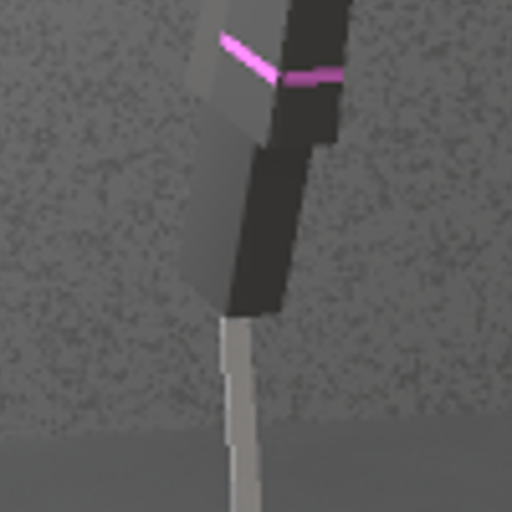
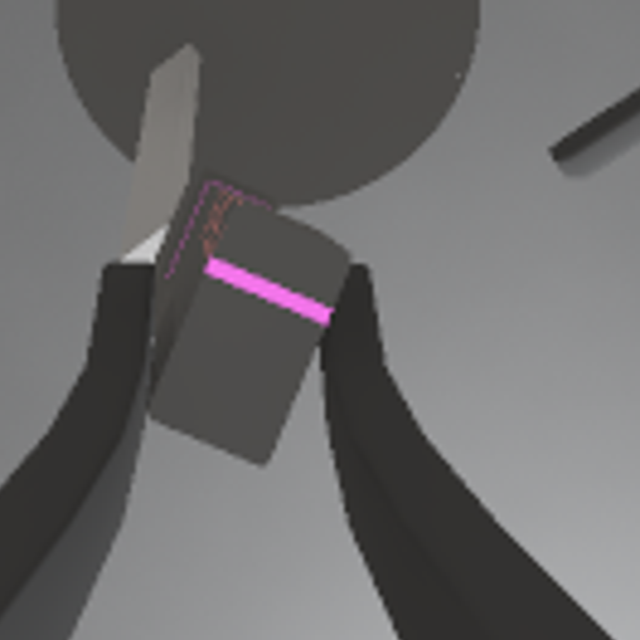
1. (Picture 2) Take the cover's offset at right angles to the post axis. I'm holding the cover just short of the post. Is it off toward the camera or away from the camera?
It's off toward the camera.
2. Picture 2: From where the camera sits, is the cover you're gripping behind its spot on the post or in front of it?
In front
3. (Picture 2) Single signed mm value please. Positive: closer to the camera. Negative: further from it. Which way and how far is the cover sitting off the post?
4
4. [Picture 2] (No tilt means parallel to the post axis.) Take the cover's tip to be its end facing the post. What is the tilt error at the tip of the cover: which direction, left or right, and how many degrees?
Left, 4°
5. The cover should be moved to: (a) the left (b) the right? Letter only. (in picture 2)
a
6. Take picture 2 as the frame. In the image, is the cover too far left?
No
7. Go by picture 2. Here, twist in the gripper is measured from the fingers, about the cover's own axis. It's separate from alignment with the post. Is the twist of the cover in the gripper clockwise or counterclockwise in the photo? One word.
clockwise
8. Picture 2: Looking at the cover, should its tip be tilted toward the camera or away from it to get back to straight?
toward
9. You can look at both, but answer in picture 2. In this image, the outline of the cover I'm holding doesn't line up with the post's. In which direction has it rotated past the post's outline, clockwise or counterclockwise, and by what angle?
Counterclockwise, 26°.
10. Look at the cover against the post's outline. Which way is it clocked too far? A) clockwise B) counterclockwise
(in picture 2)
B
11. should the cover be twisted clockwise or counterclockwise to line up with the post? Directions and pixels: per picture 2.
clockwise
